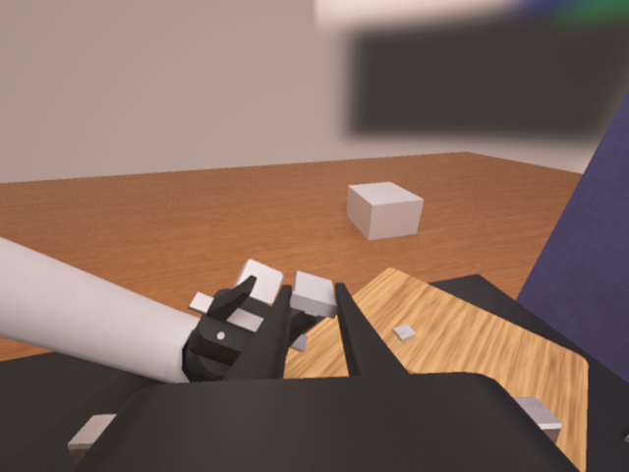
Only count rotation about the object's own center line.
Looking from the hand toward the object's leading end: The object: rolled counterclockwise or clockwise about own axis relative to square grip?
Clockwise
